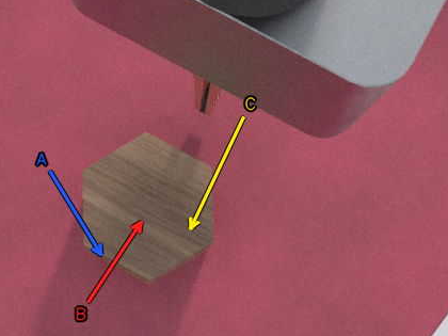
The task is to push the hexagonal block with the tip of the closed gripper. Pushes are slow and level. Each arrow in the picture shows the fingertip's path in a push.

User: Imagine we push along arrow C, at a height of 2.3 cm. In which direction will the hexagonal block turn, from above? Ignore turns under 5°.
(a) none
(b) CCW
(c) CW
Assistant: c
